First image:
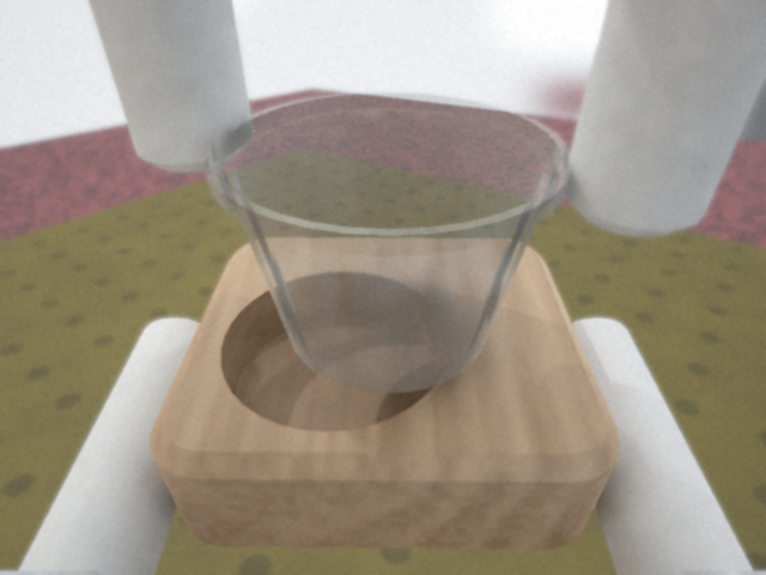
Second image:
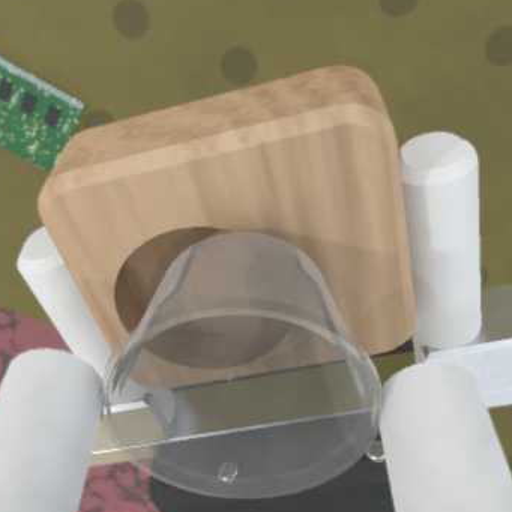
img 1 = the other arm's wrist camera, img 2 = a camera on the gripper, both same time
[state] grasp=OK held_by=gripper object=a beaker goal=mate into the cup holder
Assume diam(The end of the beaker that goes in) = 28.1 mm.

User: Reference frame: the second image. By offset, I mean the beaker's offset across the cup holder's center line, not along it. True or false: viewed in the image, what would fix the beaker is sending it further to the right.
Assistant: False
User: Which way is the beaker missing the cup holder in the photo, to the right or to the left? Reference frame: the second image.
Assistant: It's missing it to the right.
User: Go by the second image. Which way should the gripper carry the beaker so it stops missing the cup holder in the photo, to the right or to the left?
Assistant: It should carry it to the left.
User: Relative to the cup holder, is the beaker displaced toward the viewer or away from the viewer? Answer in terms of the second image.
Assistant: Toward the viewer
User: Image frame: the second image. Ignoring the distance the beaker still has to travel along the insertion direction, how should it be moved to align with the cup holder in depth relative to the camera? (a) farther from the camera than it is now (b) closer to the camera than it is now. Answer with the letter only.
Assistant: a
